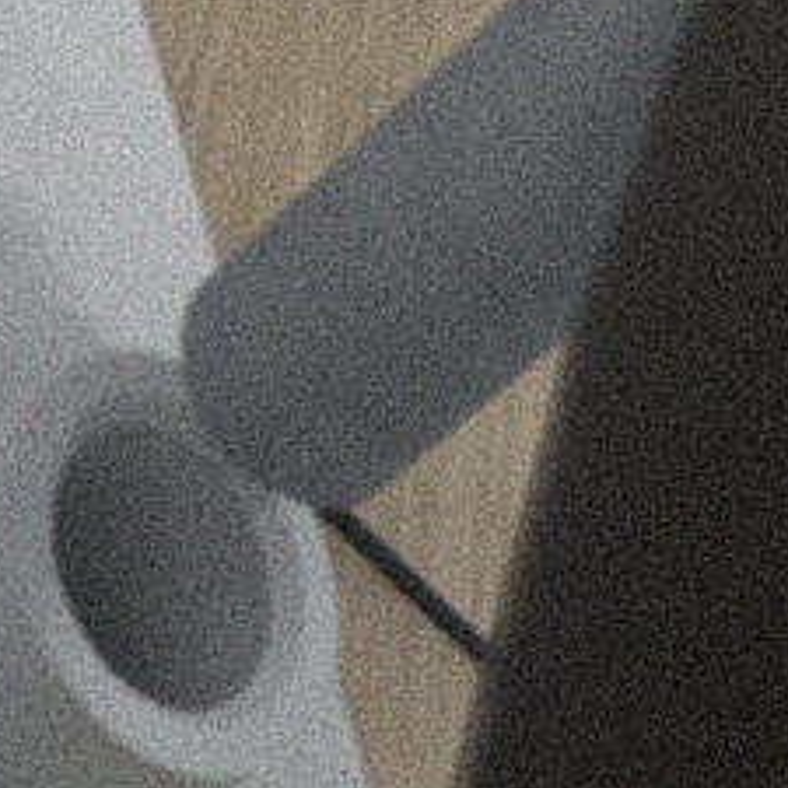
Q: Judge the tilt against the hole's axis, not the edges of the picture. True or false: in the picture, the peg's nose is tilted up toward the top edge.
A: False

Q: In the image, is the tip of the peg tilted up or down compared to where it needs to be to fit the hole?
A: down

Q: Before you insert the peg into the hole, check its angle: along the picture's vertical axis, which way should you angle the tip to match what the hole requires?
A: Up

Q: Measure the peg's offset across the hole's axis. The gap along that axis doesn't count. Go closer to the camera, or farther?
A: Closer.

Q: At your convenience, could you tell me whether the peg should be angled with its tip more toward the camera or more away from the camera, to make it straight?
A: Toward

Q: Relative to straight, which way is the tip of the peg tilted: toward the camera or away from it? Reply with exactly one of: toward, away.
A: away

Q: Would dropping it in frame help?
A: Yes
